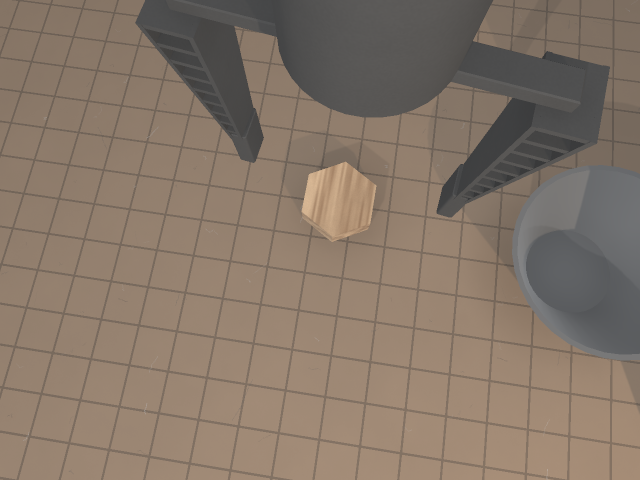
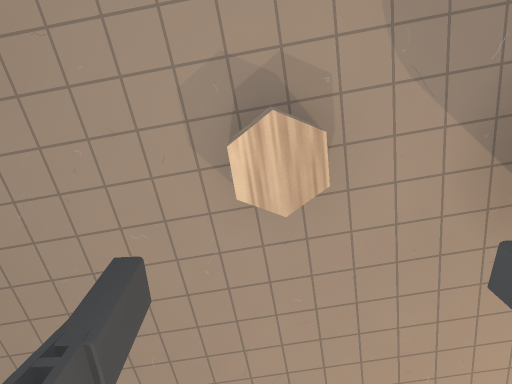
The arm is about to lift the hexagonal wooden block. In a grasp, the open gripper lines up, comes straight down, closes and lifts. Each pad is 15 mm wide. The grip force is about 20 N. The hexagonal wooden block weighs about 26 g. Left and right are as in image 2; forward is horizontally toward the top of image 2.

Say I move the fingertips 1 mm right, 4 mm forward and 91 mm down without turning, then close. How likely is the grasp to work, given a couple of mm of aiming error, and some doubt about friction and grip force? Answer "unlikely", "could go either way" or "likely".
likely
